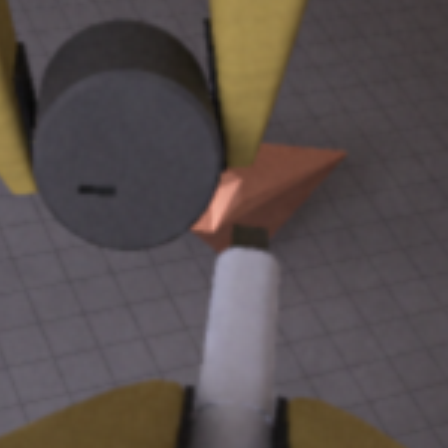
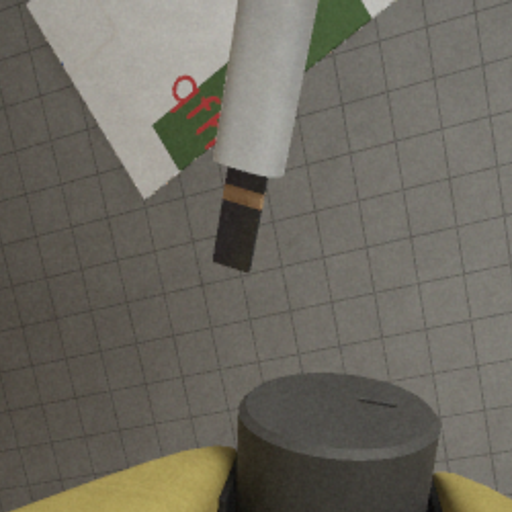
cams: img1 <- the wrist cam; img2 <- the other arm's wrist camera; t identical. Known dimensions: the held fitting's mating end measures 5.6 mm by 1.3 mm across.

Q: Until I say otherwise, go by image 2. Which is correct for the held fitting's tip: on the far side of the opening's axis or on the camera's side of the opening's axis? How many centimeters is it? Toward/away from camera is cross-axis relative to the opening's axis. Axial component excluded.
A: Far side, 0.19 cm

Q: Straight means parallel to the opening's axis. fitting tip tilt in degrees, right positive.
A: -9

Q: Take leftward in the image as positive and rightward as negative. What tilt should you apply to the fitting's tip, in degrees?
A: -9°

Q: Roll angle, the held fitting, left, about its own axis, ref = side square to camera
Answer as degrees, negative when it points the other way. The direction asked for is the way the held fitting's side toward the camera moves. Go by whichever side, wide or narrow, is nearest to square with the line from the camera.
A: +18

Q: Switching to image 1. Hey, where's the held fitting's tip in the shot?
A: (250, 229)

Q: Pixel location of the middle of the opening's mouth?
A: (97, 191)

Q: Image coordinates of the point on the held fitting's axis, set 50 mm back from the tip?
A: (231, 437)

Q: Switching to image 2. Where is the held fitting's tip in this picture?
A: (231, 266)

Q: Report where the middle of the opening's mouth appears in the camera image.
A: (376, 402)

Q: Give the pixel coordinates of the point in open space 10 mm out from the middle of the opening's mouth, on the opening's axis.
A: (384, 341)

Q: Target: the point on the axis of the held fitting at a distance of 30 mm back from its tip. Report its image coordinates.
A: (272, 33)

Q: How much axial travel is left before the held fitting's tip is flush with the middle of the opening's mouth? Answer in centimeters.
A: 1.87 cm

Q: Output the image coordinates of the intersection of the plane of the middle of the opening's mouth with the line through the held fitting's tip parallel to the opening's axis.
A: (229, 386)

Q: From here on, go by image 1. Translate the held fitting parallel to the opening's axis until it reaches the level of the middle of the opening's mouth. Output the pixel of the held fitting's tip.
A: (238, 176)
